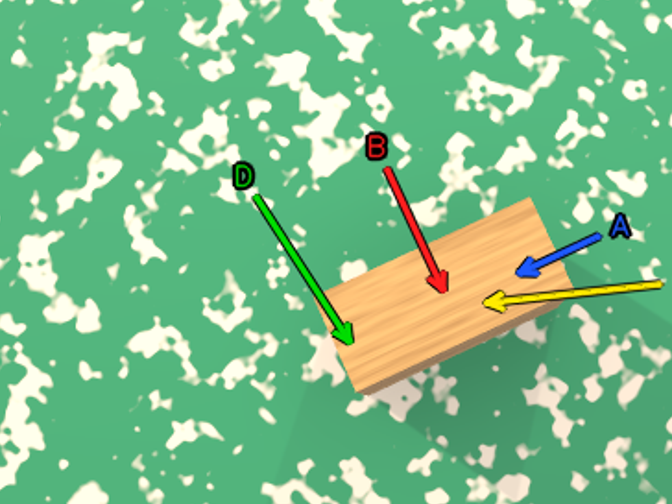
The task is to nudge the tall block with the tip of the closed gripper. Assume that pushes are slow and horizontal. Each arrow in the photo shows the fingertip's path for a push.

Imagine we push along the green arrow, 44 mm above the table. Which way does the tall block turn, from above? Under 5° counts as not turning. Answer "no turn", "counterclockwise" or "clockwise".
counterclockwise
